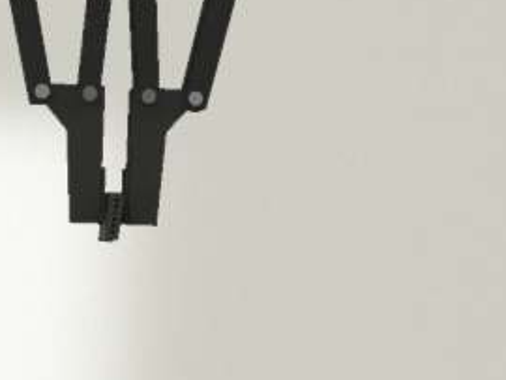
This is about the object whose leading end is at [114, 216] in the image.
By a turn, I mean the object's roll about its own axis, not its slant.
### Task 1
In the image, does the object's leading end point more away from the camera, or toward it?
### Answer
toward
